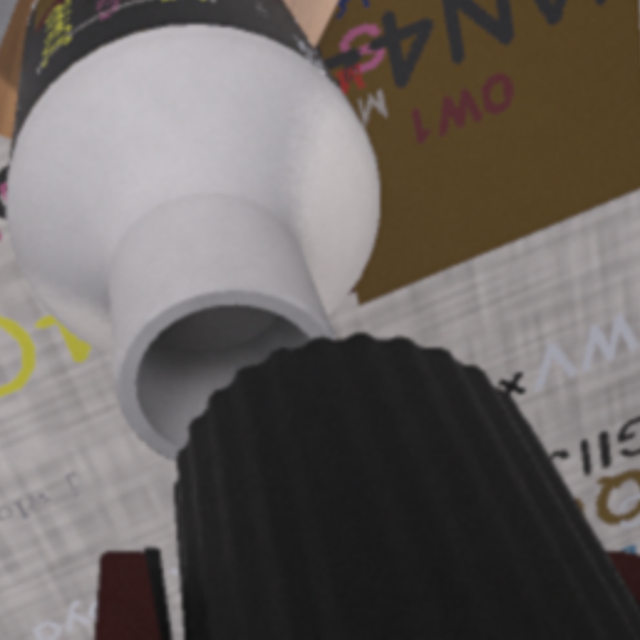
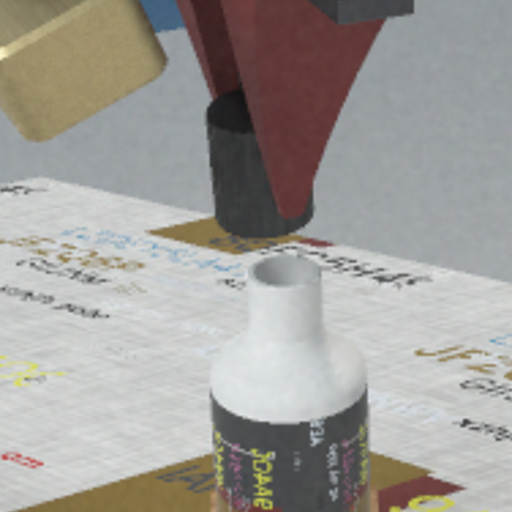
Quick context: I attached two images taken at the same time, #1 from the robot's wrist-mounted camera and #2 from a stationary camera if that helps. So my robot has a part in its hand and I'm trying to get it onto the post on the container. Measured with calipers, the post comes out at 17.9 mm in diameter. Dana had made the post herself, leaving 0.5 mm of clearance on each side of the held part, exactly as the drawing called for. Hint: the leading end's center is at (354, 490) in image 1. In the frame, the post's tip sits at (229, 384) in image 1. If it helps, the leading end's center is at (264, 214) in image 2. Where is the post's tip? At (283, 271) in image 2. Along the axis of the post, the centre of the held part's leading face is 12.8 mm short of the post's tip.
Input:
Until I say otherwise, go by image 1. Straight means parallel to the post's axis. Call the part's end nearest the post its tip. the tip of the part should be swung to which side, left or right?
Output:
left

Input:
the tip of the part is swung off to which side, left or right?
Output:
right

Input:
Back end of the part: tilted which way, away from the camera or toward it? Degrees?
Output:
Toward the camera, 4°

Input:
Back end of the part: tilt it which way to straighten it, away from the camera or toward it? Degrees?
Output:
Away from the camera, 4°
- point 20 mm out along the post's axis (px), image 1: (278, 604)
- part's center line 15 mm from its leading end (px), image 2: (259, 158)
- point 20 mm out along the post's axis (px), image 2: (280, 195)
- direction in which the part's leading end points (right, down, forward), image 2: [0.09, 0.85, 0.52]
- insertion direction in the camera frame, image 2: [0.05, 0.88, 0.47]
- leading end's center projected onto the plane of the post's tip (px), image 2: (267, 262)
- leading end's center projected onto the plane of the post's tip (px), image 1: (311, 365)
